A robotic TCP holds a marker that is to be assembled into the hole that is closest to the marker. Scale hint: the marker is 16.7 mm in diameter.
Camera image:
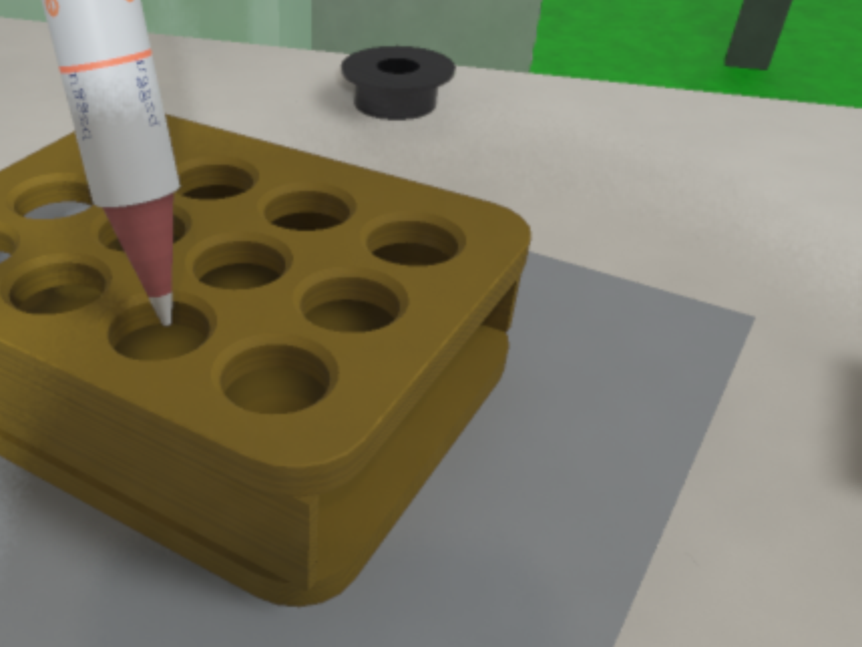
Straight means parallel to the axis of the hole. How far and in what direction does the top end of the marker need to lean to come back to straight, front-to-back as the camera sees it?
16° toward the camera

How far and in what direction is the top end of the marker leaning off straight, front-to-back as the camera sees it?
16° away from the camera

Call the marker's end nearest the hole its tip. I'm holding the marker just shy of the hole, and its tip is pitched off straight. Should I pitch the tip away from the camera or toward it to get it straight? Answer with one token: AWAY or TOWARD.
AWAY

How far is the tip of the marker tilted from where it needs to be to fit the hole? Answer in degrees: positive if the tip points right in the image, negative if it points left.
+6°

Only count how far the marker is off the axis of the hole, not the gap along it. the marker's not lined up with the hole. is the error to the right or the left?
to the right

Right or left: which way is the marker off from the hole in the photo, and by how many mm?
Right, 1.8 mm

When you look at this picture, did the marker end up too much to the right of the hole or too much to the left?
right
